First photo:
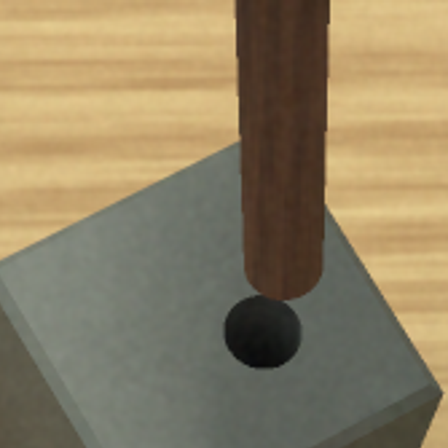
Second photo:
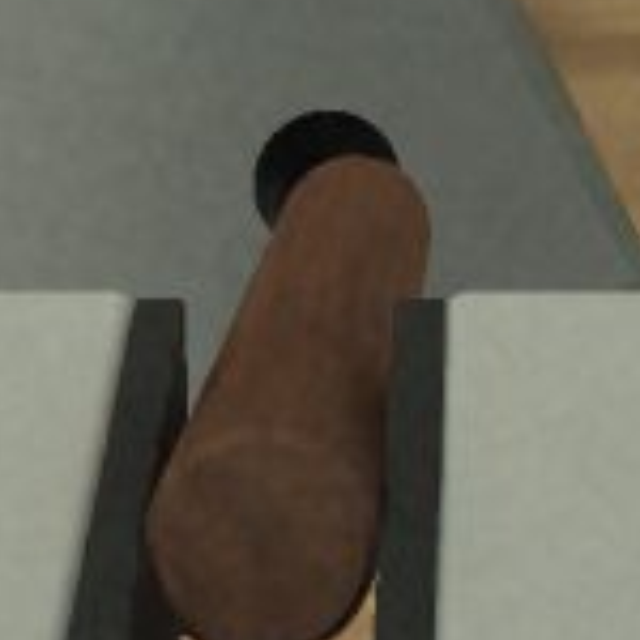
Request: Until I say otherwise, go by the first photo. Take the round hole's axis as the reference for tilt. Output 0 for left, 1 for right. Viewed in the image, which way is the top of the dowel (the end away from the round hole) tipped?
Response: 0

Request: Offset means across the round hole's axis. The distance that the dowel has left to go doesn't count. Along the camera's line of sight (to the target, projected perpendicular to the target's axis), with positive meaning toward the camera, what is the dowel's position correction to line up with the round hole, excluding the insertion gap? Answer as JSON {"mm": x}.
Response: {"mm": 0.9}

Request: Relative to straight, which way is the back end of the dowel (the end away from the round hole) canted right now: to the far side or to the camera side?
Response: Far side
